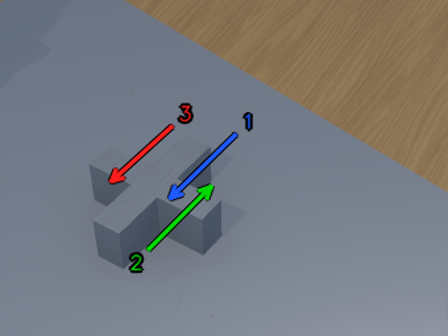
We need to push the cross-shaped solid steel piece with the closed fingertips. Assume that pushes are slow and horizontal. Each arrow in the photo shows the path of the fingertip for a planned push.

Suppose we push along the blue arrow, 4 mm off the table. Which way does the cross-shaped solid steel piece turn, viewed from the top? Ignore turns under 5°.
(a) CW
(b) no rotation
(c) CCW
b
